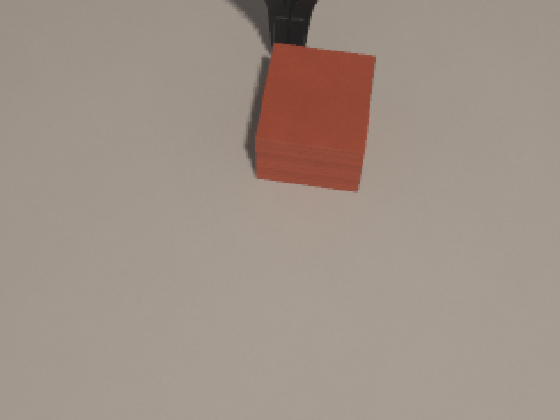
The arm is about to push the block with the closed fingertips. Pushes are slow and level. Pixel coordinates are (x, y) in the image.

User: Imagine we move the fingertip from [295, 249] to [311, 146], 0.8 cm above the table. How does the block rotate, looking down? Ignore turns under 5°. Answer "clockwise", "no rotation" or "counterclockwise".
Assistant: no rotation
